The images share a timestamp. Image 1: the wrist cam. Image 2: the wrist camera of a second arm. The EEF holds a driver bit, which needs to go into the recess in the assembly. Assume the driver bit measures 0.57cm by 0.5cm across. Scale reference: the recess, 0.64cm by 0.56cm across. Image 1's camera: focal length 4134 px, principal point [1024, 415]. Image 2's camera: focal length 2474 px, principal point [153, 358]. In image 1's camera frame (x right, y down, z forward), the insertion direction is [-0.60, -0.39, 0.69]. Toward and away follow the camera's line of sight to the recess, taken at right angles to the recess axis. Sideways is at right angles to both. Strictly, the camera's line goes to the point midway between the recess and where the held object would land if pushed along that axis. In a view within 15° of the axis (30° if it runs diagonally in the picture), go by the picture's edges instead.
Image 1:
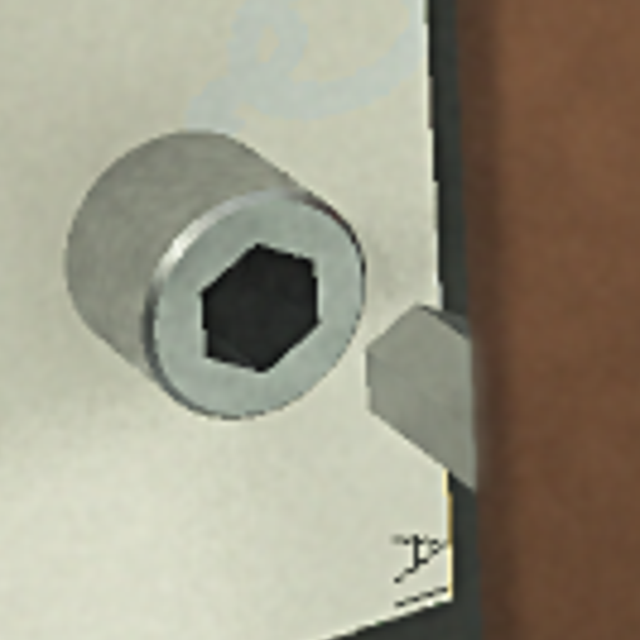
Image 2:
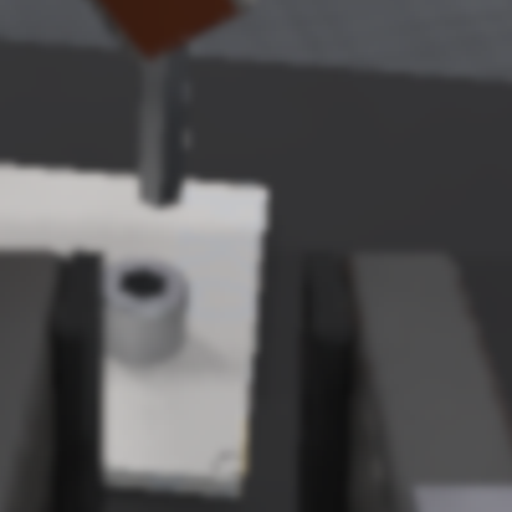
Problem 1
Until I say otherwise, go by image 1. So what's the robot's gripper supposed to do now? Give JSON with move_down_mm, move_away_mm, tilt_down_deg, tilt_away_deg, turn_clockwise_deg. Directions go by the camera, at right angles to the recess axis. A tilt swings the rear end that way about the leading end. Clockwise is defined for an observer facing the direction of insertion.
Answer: {"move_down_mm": 2.2, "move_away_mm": 0.4, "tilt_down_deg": 1, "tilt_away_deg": 1, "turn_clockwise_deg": 0}

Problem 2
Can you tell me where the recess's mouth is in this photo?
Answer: [260, 309]

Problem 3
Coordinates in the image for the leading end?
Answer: [415, 361]

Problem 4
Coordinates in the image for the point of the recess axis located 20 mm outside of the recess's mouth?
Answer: [497, 493]

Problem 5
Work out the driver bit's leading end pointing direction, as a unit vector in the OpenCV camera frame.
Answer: [-0.60, -0.37, 0.71]

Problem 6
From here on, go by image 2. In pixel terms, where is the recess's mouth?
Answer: [143, 283]

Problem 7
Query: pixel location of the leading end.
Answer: [160, 198]

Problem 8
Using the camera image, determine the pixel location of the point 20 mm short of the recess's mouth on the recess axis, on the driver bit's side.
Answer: [150, 141]

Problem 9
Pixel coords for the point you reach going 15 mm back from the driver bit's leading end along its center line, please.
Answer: [166, 85]

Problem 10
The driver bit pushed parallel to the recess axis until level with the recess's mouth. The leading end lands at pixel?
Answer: [156, 275]

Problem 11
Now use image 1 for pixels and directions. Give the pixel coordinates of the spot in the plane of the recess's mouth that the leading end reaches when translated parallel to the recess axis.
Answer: [287, 264]
